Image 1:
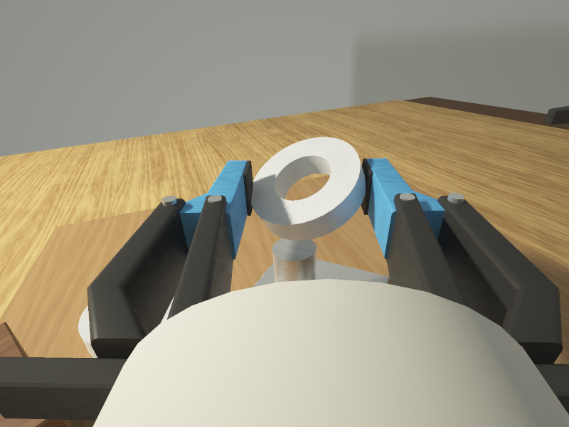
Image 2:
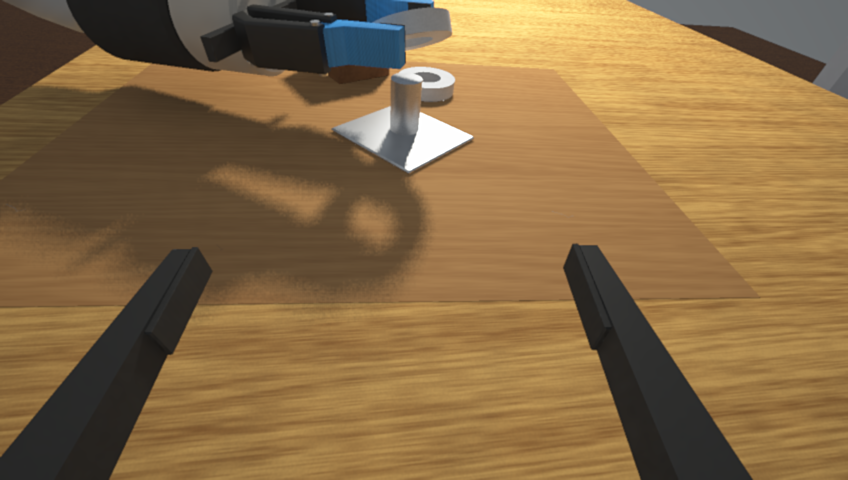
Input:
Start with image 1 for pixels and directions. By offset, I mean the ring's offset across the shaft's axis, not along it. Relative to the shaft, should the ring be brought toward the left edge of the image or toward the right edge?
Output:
It should be brought toward the left edge.
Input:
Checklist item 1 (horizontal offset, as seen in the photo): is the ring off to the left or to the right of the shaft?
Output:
Right
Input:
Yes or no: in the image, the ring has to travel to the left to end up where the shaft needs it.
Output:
Yes
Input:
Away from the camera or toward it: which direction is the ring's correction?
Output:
Toward the camera.
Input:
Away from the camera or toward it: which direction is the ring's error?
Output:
Away from the camera.
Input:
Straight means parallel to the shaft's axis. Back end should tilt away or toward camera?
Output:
away
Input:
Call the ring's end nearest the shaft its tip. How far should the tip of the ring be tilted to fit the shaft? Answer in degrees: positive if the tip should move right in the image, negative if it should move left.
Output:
-19°
